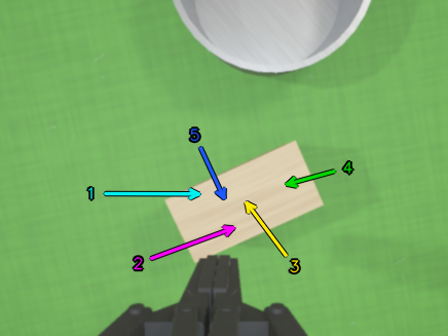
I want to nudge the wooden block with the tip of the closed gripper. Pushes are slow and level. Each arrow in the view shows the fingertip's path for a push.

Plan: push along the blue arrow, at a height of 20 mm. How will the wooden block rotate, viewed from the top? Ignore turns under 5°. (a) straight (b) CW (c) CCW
c
